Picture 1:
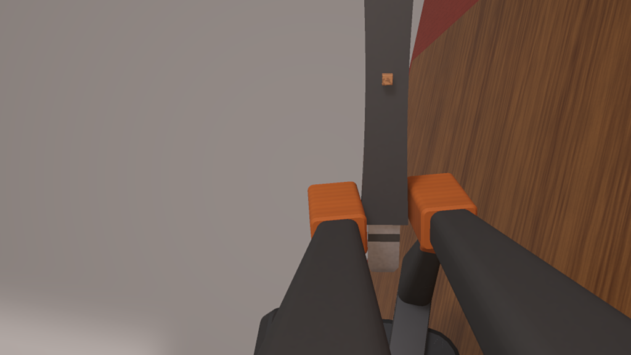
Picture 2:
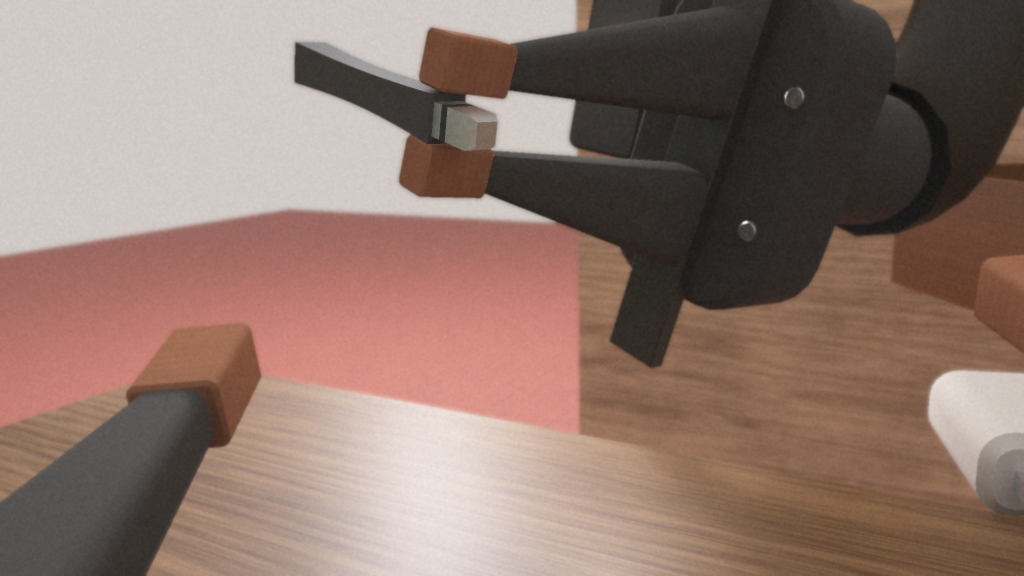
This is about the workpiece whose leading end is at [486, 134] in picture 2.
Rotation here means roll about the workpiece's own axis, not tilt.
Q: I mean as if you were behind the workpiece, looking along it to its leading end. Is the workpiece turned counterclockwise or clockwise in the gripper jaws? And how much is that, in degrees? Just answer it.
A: clockwise, 7°

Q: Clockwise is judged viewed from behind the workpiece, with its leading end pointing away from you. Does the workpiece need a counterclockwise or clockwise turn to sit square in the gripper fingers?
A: counterclockwise

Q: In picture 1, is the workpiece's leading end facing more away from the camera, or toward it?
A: away
